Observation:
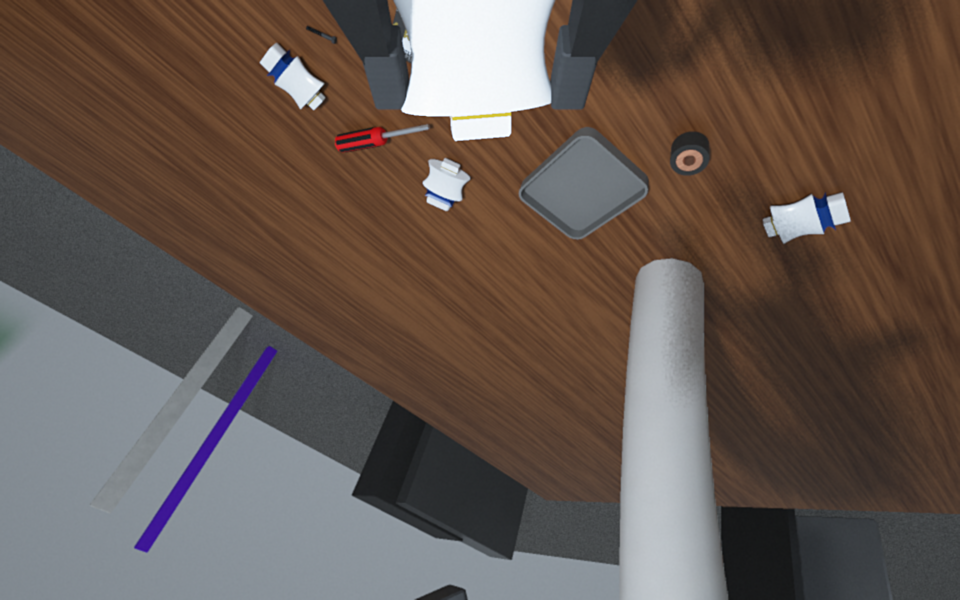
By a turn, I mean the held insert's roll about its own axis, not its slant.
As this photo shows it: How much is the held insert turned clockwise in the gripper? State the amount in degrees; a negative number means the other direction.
-8
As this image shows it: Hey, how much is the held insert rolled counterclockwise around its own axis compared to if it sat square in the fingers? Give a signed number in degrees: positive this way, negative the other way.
+8
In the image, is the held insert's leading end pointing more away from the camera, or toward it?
Away
